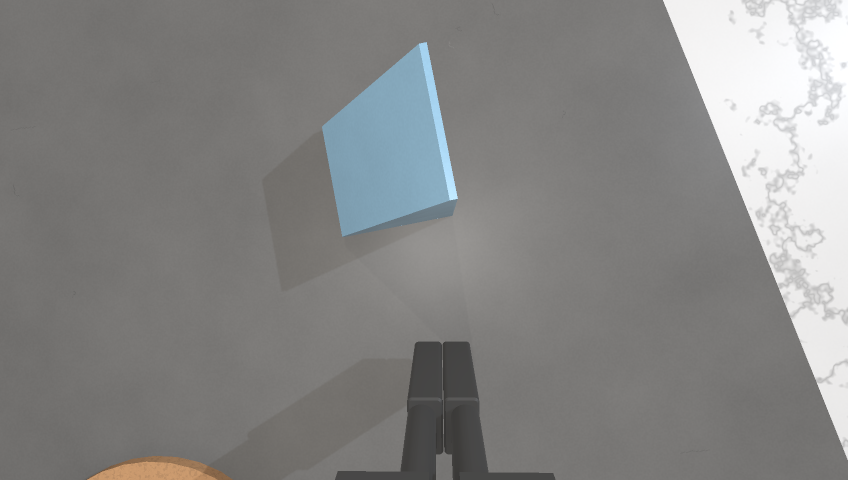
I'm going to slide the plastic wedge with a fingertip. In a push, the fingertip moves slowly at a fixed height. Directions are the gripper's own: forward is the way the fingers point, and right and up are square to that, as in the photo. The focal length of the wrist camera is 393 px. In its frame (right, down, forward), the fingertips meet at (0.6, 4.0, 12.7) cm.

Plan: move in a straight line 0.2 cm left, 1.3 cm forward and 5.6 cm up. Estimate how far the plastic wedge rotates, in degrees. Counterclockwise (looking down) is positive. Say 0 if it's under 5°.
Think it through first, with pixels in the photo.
The push goes from (442, 363) to (433, 187).
In the photo, it goes mostly up.
The center of mass is at (398, 158).
The push's line passes right of the center of mass.
Pushing up, right of the center of mass, turns it counterclockwise.
Answer: 8

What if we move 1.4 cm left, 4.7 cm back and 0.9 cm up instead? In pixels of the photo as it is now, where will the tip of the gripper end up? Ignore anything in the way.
(374, 440)

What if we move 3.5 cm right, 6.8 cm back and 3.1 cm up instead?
(704, 399)

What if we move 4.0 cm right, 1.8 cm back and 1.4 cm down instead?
(584, 441)
